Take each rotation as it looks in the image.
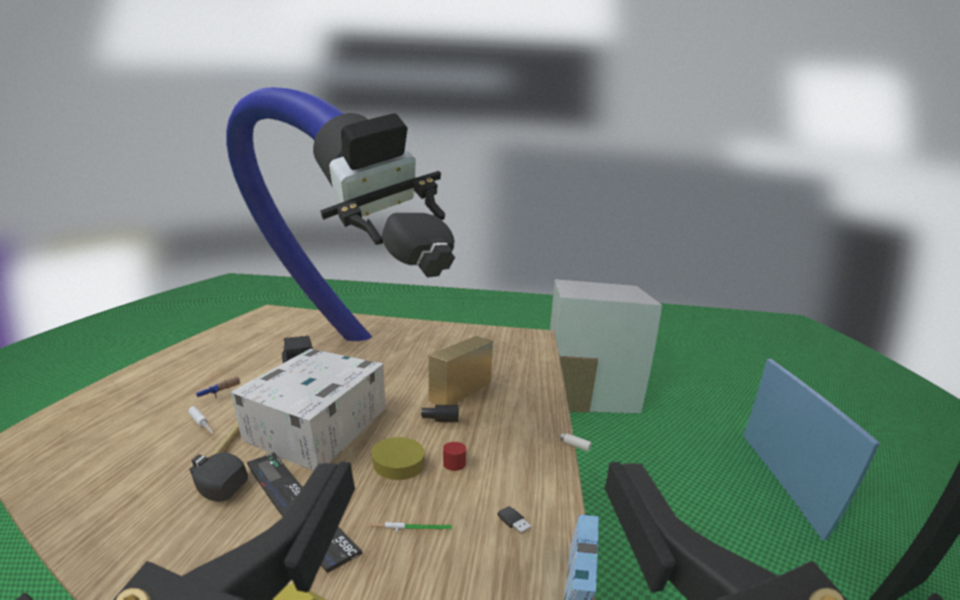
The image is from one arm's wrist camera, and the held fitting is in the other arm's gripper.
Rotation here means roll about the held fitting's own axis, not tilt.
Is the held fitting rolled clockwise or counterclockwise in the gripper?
clockwise
